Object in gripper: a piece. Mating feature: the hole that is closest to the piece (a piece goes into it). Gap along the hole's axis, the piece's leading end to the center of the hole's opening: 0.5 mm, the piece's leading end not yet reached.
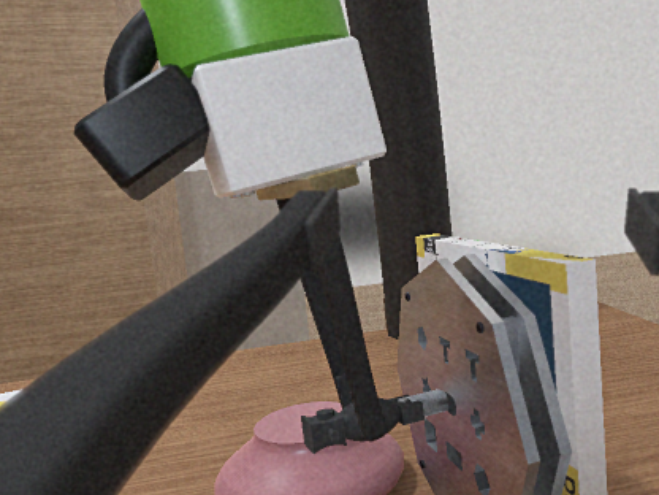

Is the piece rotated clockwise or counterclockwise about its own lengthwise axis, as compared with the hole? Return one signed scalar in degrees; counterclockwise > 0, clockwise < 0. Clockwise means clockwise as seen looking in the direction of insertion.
5

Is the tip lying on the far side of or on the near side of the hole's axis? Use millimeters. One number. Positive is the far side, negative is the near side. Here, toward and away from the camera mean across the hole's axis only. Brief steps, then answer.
Tip at (442, 399), hole at (449, 404)
Gap along the axis ≈ 0.5 mm
Pushed straight in, it lands at (443, 399)
Its miss has a component of 4.9 px to the far side
Scale that way ≈ 0.87 px/mm
Offset = 4.9 / 0.87 = 5.6 mm
=> 5.6

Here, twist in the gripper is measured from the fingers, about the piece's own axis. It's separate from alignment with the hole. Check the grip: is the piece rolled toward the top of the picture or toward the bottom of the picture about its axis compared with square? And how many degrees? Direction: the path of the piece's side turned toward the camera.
Up, 3°

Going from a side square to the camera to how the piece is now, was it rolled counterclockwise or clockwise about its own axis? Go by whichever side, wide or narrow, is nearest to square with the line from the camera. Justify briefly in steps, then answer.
Across its tip, its midline runs from (441, 390) to (443, 408)
Square to the camera, that would run from (440, 390) to (445, 409)
So it's rolled about 18° clockwise
=> Clockwise
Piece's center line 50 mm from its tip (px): (330, 428)
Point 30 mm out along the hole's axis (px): (381, 420)
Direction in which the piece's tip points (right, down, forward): [0.90, -0.13, 0.42]
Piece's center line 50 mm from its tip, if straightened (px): (328, 427)
